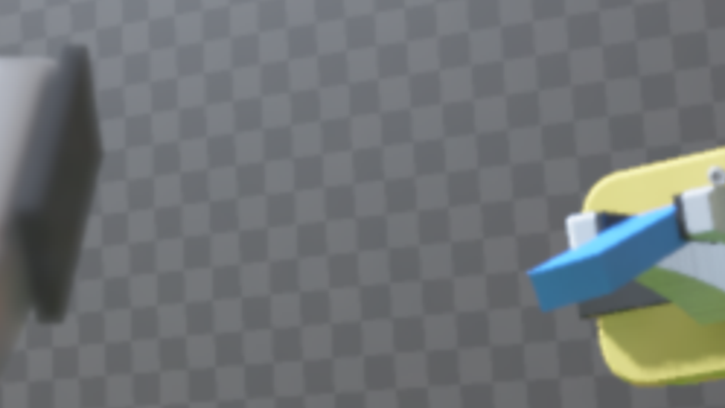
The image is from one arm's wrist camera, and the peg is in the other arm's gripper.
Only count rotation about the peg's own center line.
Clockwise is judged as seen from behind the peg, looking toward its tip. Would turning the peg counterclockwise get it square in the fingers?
yes
